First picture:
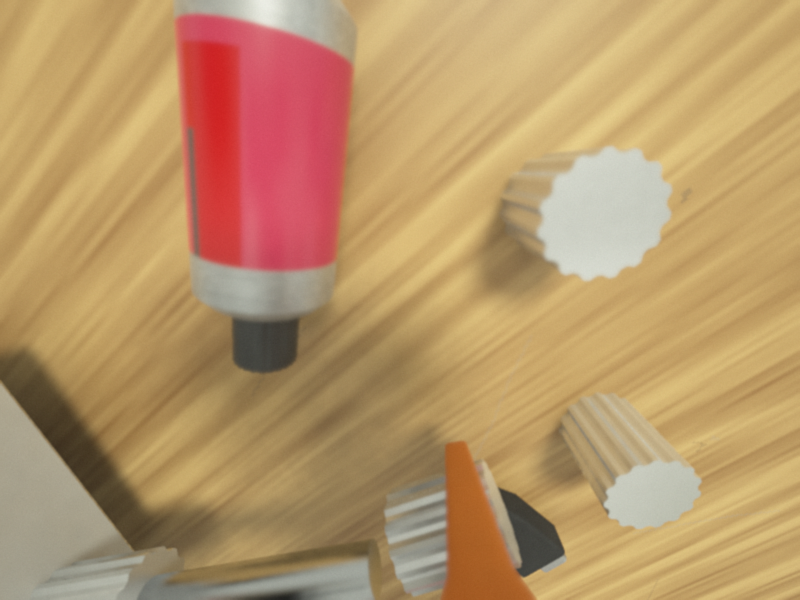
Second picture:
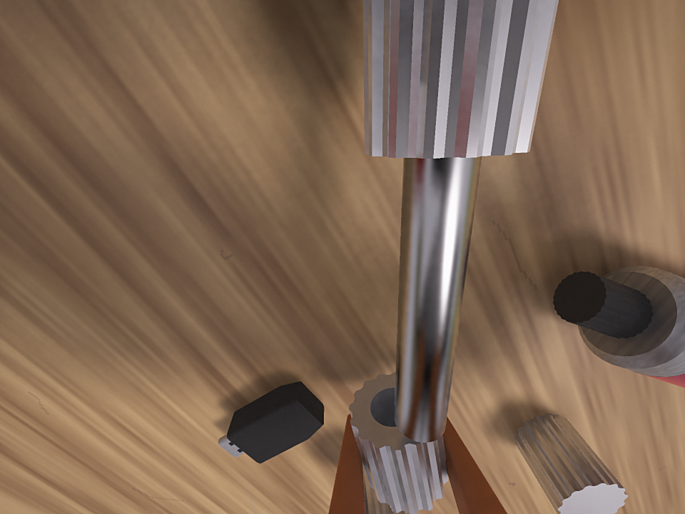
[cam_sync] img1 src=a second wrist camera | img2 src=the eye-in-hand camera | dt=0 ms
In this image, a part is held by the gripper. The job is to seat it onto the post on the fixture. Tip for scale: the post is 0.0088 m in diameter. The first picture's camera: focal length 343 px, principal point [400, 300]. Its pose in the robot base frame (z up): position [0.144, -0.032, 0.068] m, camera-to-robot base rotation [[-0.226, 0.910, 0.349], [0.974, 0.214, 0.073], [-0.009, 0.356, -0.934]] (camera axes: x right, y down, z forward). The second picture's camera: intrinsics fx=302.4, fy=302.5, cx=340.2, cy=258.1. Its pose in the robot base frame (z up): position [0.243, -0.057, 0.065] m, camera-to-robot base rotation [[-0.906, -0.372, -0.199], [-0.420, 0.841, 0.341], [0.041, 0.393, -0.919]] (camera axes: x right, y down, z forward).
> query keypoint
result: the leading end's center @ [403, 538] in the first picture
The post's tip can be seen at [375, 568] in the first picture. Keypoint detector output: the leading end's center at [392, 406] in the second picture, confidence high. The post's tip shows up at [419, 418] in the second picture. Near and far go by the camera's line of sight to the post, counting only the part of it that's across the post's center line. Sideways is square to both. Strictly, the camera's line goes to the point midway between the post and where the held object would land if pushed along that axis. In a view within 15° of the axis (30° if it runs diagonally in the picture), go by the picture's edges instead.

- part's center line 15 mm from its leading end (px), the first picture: [474, 516]
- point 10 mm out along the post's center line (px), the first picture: [429, 559]
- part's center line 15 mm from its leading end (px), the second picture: [403, 454]
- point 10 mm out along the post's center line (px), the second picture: [416, 456]
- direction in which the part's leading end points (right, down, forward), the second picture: [-0.22, -0.89, -0.39]
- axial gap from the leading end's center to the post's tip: 4.5 mm
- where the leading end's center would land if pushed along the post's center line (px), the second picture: [393, 389]
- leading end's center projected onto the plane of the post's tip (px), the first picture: [382, 541]

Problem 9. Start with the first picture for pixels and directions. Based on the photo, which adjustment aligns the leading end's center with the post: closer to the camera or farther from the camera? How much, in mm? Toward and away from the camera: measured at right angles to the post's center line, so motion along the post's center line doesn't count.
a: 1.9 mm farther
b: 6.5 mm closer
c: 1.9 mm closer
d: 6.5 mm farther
b

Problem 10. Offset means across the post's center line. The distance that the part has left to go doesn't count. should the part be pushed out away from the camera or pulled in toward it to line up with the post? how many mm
pulled in toward the camera, 6.5 mm

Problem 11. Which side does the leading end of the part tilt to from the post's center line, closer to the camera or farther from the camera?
farther

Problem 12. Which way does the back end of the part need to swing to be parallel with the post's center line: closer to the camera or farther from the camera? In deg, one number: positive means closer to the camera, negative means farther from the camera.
-9

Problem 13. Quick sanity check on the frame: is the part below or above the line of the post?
Above

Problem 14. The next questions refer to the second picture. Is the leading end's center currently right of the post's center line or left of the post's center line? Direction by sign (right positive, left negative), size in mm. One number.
-5.0

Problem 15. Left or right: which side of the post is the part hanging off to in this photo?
left
